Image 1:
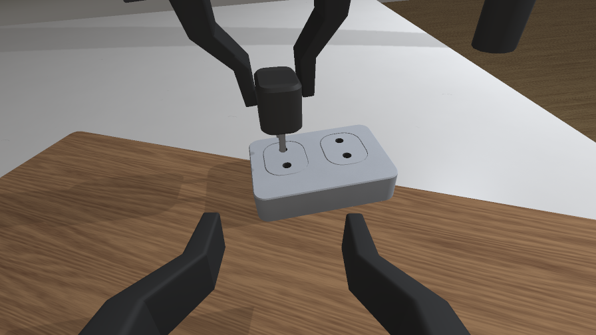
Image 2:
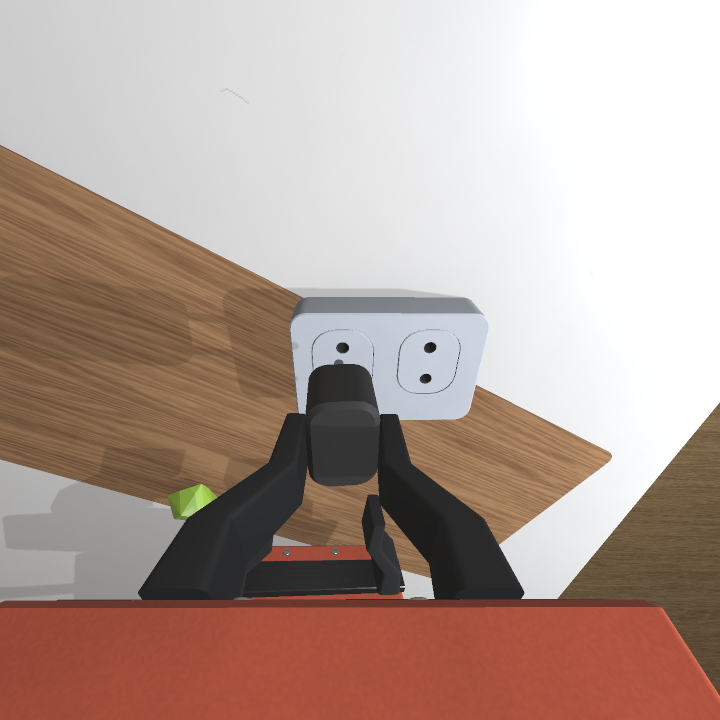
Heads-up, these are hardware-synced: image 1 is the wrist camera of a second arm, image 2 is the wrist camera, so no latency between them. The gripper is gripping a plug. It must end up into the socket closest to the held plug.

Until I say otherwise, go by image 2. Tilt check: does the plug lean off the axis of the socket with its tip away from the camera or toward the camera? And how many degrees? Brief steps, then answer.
If it were straight, the plug would be seen about 35° from end-on
It's seen about 32° from end-on
Its rear end leans 35 - 32 = 3° toward the camera, so its tip points away from the camera
Answer: Away, 3 degrees

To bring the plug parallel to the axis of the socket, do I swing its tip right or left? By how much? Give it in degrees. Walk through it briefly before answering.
Tip at (339, 380)
30 mm back along its center line: (341, 419)
If it were straight, that would be at (337, 422)
The difference has a component of 3.4 px right
At about 2.47 px/mm, that's 3.4 / 2.47 = 1.4 mm
Its rear end leans asin(1.4 / 30) = 3° that way, so its tip points left
Answer: Right, 3 degrees

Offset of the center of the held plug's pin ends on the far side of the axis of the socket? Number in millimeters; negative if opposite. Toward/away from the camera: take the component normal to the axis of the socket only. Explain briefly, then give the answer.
Image 2: tip at (339, 380), socket at (342, 364)
Image 1: tip at (281, 143), socket at (284, 157)
Let g be the gap along the axis, d the offset away from image 2's camera, and s the offset to the right in image 2
s ≈ -1.7 mm
In image 2 it looks 7.7 mm out along the axis: 0.53 g + 0.85 d + 0.01 s = 7.7
In image 1 it looks 9.6 mm out along the axis: 0.78 g - 0.62 d + 0.03 s = 9.6
Solving: g = 13.1 mm, d = 0.9 mm
Answer: 0.9

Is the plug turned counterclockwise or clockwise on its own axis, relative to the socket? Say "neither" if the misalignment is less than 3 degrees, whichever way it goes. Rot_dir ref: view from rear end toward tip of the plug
neither
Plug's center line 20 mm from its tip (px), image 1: (279, 118)
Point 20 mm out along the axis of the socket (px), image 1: (282, 134)
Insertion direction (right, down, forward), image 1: [0.06, 0.76, 0.65]
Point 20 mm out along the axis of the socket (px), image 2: (342, 387)
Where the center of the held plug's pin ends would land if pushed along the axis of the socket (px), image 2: (339, 365)
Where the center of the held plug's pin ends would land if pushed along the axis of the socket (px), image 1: (282, 158)
